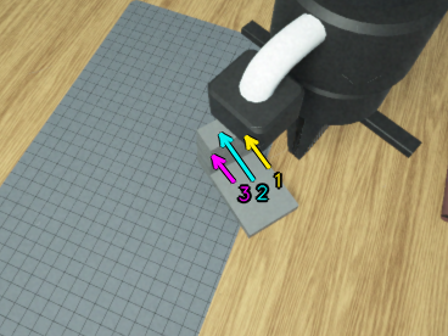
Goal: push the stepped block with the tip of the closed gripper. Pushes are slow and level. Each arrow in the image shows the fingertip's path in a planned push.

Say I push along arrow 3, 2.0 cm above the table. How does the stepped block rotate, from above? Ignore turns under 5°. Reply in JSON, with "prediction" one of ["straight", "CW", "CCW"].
{"prediction": "CW"}
